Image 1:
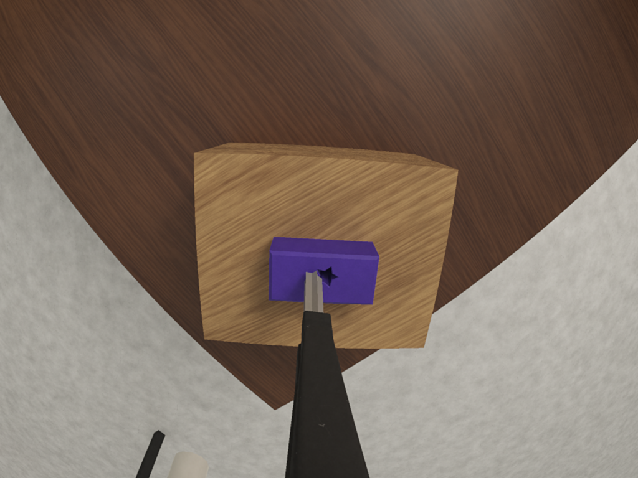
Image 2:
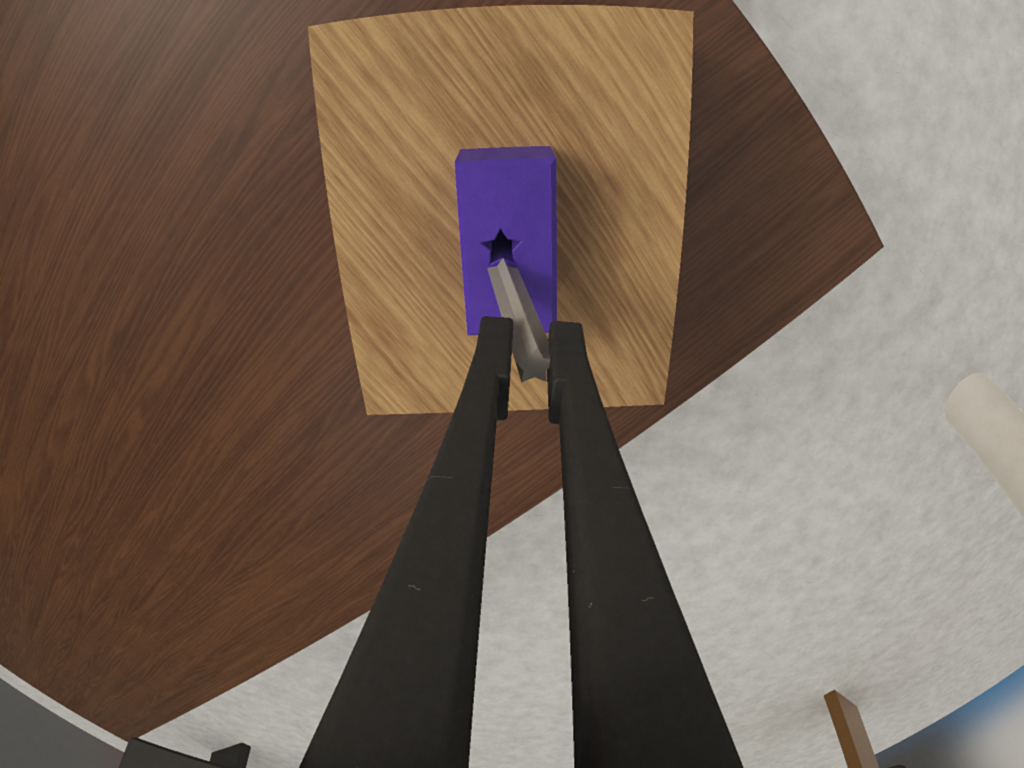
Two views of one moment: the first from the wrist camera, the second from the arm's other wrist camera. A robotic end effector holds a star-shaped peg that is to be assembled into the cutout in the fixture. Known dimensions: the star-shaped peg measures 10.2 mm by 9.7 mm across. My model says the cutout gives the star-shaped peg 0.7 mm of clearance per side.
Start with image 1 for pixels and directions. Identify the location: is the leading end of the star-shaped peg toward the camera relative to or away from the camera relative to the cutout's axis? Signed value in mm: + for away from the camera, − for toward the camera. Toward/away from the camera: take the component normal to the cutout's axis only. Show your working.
Image 1: tip at (312,277), cutout at (326,276)
Image 2: tip at (502,272), cutout at (501,248)
Let g be the gap along the axis, d the offset away from image 1's camera, and s the offset to the right in image 1
s ≈ -8.0 mm
In image 1 it looks -0.4 mm out along the axis: 0.42 g + 0.9 d + 0.04 s = -0.4
In image 2 it looks 0.3 mm across the axis (right is positive): 0.98 d - 0.17 s = 0.3
Solving: g = 2.1 mm, d = -1.1 mm
Answer: -1.1
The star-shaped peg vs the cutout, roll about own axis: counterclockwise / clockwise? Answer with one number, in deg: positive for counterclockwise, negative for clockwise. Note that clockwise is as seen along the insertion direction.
-5
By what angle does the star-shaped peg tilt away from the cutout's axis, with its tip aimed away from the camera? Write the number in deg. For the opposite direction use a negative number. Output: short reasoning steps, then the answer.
Tip at (312,277)
30 mm back along its center line: (312,309)
If it were straight, that would be at (313,302)
The difference has a component of 6.8 px away from the camera
At about 1.72 px/mm, that's 6.8 / 1.72 = 4.0 mm
Its back end leans asin(4.0 / 30) = 8° that way, so its tip points toward the camera
Answer: -8
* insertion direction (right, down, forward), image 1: [-0.03, -0.31, 0.95]
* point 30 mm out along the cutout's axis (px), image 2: (501,282)
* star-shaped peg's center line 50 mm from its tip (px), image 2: (526,342)
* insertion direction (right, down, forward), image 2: [-0.01, -0.54, 0.84]
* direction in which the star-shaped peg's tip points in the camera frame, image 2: [-0.15, -0.52, 0.84]
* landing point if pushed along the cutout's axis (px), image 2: (502,270)
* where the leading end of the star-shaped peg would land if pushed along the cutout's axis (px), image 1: (312,276)
